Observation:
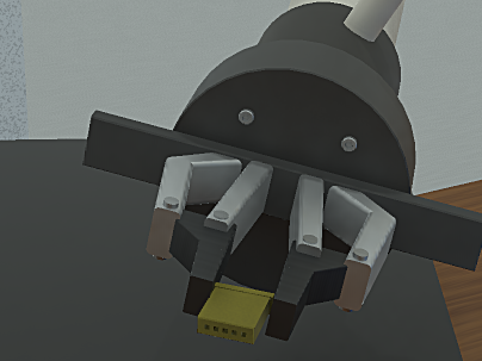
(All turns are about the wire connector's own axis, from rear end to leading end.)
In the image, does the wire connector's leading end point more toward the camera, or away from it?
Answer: Toward

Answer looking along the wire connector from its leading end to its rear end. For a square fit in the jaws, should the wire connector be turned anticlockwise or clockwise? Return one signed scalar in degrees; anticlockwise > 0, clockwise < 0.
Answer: -8

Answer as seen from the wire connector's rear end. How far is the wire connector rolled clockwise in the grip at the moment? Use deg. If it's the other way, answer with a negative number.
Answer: 8
